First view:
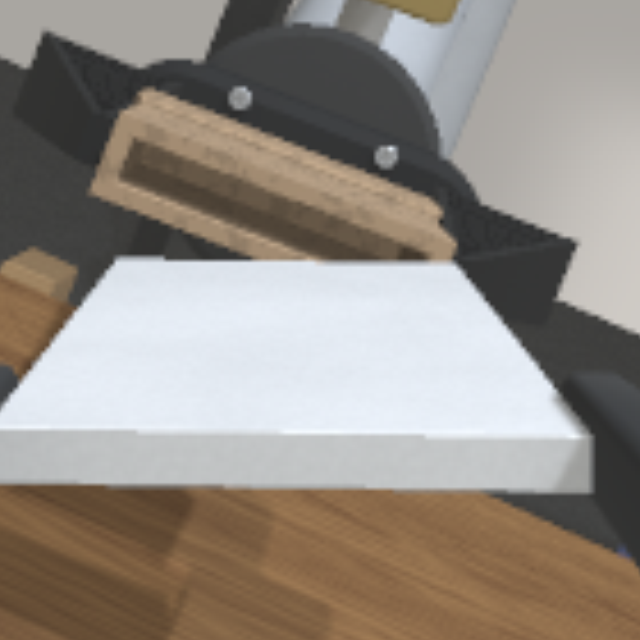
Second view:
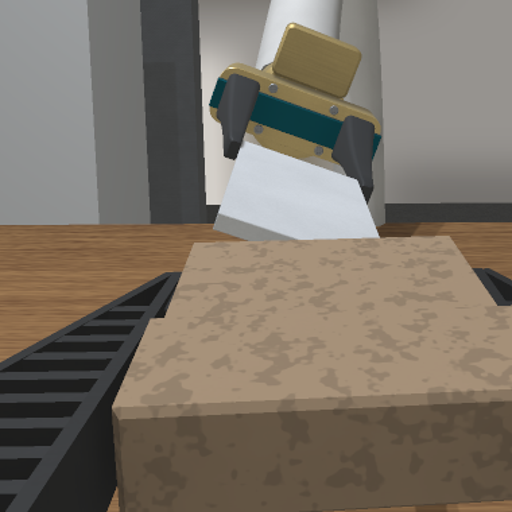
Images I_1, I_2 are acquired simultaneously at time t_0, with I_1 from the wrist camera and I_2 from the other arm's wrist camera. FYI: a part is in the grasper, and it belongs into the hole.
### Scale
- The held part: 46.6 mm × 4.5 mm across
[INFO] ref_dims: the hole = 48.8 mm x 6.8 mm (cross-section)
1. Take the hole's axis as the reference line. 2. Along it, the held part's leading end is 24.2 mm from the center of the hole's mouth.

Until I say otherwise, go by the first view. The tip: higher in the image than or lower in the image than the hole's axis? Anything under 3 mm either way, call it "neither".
Lower

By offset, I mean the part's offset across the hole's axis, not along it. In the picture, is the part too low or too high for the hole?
It's too low in the picture.

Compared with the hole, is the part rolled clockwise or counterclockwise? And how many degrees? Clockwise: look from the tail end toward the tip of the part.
Counterclockwise, 21°

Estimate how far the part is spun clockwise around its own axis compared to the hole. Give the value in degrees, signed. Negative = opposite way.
-21
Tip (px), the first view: [286, 277]
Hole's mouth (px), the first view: [272, 218]
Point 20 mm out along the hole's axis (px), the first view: [272, 234]
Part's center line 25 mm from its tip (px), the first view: [286, 307]
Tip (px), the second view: [304, 250]
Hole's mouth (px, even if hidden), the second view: [323, 268]
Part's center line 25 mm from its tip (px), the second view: [302, 220]
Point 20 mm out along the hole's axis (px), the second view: [319, 238]
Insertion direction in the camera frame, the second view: [0.08, 0.20, -0.98]
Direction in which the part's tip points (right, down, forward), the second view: [0.08, 0.20, -0.98]
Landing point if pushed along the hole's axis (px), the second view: [306, 287]
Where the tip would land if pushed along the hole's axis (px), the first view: [285, 254]

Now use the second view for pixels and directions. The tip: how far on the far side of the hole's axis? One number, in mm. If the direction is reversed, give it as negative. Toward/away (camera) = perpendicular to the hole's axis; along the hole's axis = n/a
4

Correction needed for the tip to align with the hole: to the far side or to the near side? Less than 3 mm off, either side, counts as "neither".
Near side
